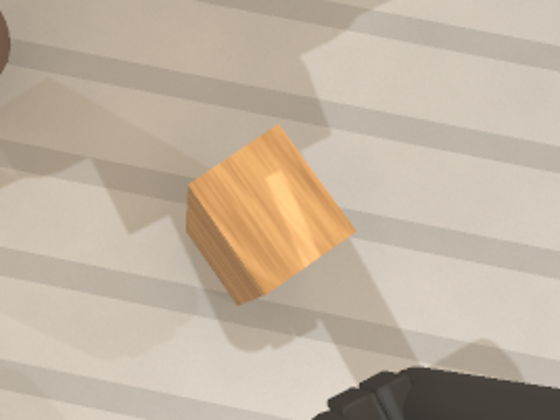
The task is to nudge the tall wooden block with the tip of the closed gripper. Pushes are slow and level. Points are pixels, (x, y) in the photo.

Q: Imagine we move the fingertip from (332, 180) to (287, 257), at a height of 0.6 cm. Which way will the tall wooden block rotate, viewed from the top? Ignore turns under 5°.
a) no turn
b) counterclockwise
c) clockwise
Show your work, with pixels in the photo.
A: In the photo, it goes mostly down.
The center of mass is at (254, 231). Projected to the push's height, it's at (244, 244).
The push's line passes right of the center of mass.
Pushing down, right of the center of mass, turns it clockwise.
Answer: c
